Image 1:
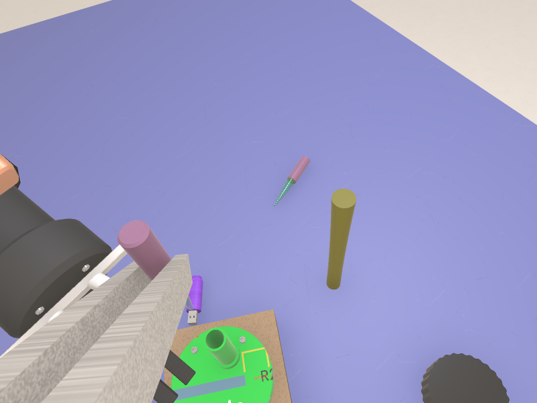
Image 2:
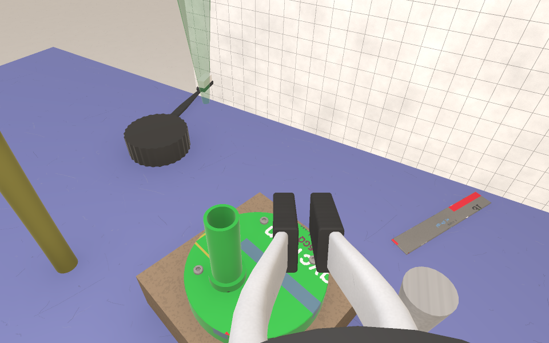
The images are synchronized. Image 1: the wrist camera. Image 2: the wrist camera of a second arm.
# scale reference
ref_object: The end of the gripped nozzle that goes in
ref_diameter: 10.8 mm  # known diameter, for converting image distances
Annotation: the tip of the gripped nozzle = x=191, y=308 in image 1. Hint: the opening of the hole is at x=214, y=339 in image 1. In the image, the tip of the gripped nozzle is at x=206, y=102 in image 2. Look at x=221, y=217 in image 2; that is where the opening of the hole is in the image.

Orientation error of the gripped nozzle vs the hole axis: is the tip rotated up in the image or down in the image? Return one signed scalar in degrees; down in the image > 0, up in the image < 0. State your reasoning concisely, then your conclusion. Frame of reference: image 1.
Tip at x=191, y=308
50 mm back along its center line: x=160, y=268
If it were straight, that would be at x=160, y=269
The difference has a component of 0.4 px up in the image
At about 2.12 px/mm, that's 0.4 / 2.12 = 0.2 mm
Its back end leans asin(0.2 / 50) = 0° that way
So: 0
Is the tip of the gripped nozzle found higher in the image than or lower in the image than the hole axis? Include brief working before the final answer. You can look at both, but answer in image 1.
Tip at x=191, y=308, hole at x=214, y=339
Gap along the axis ≈ 58.3 mm
Pushed straight in, it lands at x=214, y=337
Its miss has a component of 1.4 px up in the image
Scale that way ≈ 1.51 px/mm
Offset = 1.4 / 1.51 = 0.9 mm
So: Higher
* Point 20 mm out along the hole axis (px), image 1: x=207, y=330
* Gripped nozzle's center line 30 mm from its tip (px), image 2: x=194, y=4
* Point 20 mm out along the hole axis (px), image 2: x=217, y=184
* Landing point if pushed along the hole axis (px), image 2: x=219, y=218
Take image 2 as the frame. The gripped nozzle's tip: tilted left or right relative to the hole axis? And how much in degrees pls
0°
